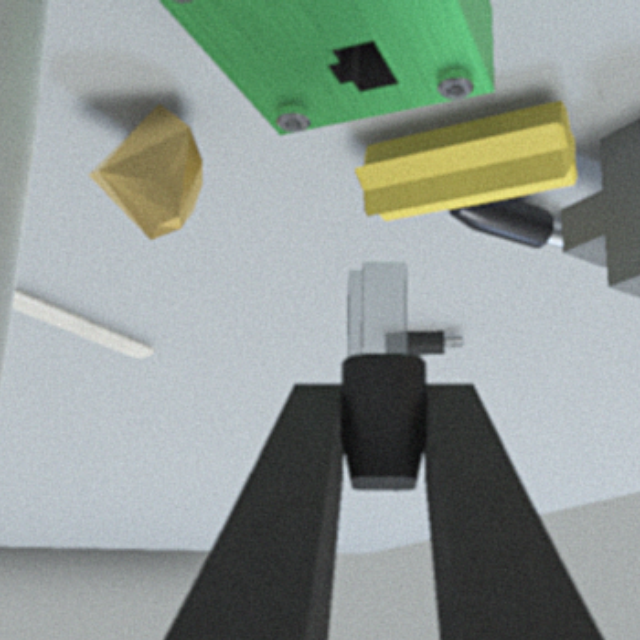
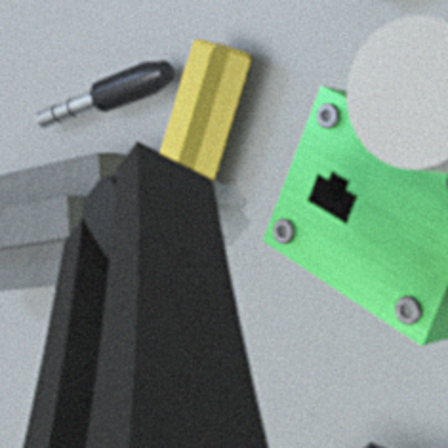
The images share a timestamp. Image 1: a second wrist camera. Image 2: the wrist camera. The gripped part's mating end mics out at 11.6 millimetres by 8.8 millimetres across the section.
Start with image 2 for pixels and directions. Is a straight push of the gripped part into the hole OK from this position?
Not yet. Roll the gripped part 20.1 degrees counterclockwise, as seen from its tail end. Move the gripped part 2.7 mm up in the image and 1.6 mm towards the camera. Then slide it straight in.
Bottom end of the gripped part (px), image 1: [384, 275]
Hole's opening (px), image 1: [366, 67]
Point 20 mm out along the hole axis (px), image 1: [365, 179]
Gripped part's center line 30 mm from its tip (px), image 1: [383, 467]
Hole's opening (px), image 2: [331, 198]
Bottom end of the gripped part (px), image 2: [226, 213]
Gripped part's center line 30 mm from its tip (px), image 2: [119, 217]
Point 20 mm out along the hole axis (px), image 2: [281, 199]
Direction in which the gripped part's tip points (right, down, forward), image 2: [0.62, 0.10, 0.78]
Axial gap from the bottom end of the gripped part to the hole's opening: 36.8 mm
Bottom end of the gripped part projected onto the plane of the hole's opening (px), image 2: [326, 210]
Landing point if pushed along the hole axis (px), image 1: [384, 64]

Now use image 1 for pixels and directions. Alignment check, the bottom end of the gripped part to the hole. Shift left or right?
Left

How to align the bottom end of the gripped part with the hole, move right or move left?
Left

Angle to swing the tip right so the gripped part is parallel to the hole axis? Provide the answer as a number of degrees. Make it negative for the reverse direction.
-0.2
